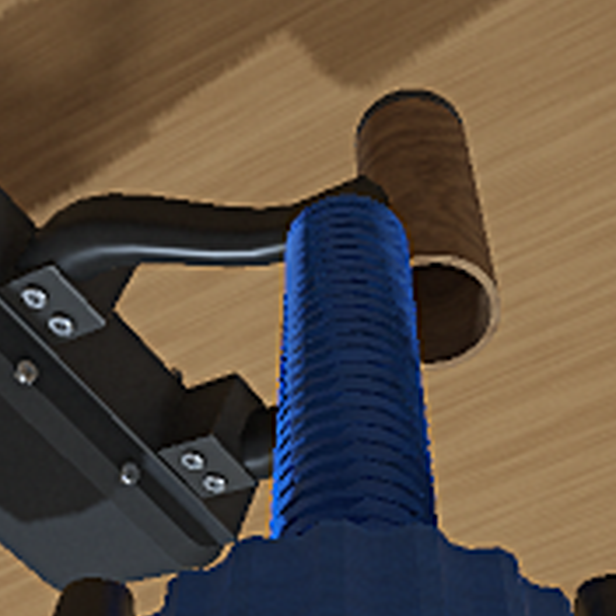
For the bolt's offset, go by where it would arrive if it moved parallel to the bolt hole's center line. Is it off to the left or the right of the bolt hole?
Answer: left
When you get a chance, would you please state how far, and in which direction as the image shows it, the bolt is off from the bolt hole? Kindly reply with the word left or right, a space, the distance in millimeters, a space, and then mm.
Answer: left 13 mm
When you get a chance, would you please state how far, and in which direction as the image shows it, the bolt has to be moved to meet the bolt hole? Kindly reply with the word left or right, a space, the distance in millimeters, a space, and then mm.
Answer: right 13 mm
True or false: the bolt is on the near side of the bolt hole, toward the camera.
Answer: True
